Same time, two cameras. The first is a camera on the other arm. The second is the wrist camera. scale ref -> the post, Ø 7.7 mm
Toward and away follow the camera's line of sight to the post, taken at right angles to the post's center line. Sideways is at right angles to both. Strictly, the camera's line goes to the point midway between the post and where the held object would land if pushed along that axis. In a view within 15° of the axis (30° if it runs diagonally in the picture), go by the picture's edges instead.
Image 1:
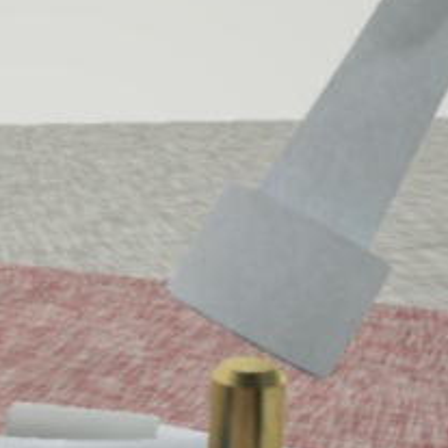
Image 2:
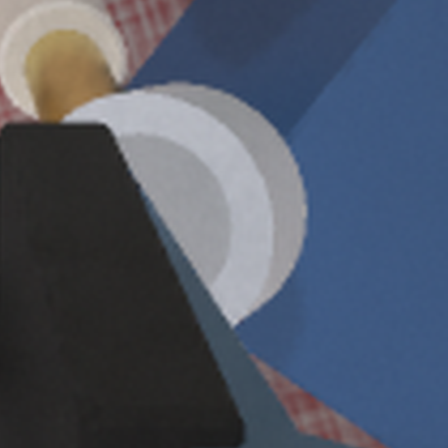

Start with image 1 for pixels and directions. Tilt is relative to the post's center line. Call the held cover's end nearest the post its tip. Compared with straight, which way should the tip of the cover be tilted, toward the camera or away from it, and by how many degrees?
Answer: Away from the camera, 14°
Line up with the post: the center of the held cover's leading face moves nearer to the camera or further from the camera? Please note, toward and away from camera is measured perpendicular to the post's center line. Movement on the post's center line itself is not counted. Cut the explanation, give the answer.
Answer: Further
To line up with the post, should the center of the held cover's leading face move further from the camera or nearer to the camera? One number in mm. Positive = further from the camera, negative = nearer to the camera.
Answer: 4.4
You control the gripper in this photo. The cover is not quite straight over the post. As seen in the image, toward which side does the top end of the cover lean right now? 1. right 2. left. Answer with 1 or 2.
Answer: 1
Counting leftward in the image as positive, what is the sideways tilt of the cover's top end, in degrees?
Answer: -27°
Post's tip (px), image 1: (249, 364)
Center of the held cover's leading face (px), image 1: (244, 335)
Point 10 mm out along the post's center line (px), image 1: (254, 269)
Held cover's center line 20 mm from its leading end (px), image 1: (349, 153)
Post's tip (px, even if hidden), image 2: (120, 202)
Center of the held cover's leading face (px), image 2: (185, 202)
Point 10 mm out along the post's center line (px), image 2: (144, 258)
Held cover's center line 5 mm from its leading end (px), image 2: (169, 210)
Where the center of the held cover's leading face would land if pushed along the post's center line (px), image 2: (174, 179)
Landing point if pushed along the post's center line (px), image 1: (241, 378)
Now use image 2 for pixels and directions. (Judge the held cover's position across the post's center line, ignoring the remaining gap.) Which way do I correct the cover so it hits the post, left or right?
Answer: left
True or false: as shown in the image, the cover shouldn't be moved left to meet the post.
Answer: False
